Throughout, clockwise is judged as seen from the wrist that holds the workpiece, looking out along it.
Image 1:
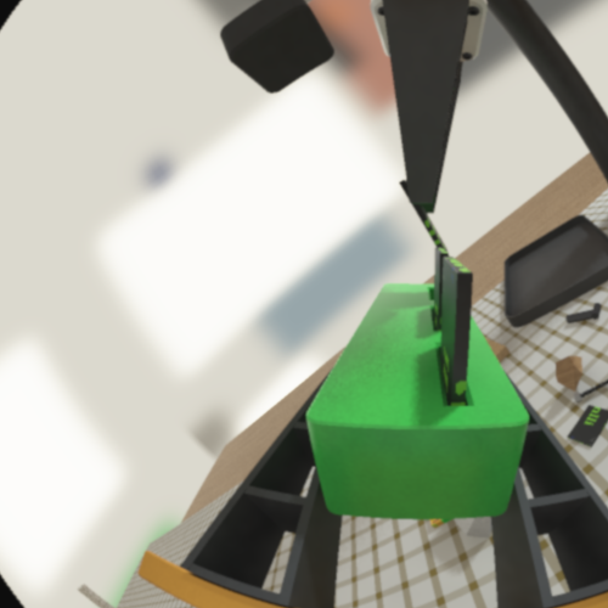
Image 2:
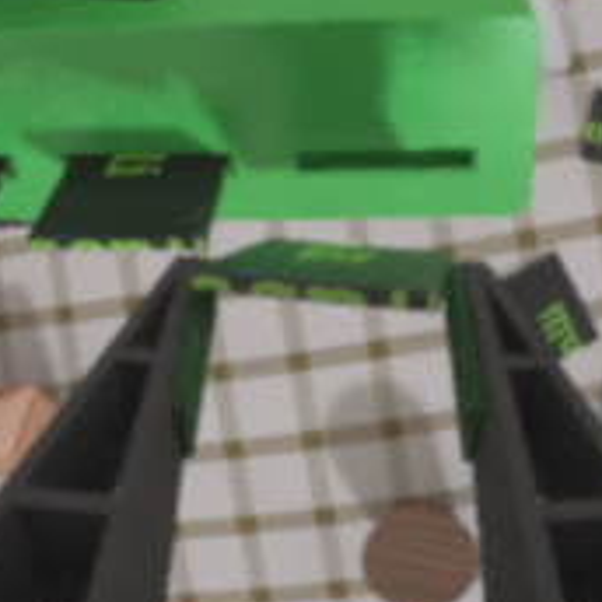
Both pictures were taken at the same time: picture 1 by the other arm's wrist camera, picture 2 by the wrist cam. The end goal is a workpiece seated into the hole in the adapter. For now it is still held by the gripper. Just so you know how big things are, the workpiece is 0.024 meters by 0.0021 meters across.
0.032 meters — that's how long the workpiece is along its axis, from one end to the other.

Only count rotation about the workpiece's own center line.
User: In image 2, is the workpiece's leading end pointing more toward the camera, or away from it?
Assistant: Away
